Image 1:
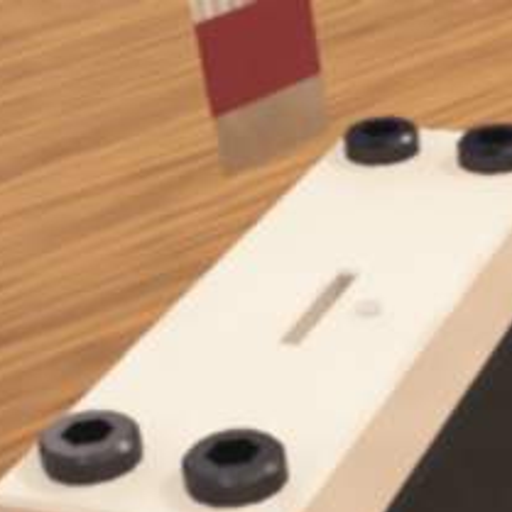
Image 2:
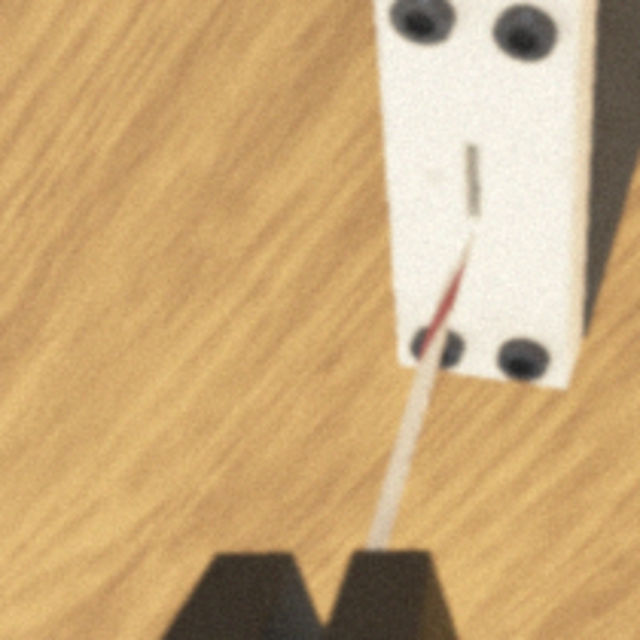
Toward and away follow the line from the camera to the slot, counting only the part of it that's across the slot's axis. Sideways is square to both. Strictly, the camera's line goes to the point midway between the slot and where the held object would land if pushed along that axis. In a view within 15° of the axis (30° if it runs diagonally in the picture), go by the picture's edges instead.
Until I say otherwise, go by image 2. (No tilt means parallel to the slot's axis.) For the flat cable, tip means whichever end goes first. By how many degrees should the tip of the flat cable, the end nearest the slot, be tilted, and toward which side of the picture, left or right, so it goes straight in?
5° to the right

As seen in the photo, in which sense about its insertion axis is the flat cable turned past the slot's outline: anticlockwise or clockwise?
clockwise

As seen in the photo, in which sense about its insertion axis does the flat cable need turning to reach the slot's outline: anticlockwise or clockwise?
anticlockwise

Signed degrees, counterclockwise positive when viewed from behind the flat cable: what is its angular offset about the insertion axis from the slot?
-20

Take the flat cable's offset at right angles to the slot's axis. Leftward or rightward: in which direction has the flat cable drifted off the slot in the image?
Rightward

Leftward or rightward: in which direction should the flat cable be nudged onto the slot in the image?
Leftward

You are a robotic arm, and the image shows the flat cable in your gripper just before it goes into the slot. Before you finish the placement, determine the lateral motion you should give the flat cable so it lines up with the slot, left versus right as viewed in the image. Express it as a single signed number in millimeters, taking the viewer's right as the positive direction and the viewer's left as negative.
-2 mm

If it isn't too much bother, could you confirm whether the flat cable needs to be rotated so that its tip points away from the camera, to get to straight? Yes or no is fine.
Yes

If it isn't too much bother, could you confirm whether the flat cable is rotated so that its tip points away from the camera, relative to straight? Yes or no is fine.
No
